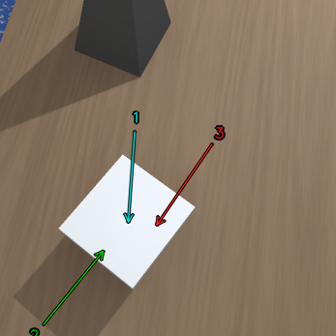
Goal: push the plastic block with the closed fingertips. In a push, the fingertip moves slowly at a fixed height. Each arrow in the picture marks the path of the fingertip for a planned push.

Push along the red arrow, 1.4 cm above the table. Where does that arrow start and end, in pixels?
From (212, 144) to (156, 224)

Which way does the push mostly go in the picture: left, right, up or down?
down

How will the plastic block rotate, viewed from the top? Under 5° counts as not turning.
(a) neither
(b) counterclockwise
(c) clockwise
c
